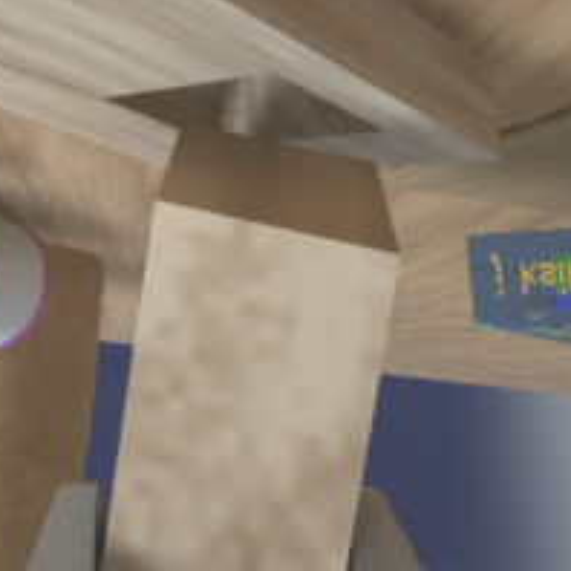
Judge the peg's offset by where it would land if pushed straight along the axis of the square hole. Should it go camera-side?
No.

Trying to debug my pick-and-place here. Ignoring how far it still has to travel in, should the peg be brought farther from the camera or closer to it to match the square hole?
Farther

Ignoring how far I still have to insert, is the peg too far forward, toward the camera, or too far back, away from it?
It's too far forward.

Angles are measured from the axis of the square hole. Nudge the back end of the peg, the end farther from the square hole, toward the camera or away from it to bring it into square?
Toward the camera

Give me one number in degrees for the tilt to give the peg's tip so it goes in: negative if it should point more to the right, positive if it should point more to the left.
+8°

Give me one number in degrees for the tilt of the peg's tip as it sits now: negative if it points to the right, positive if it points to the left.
-8°

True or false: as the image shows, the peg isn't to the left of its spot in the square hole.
True
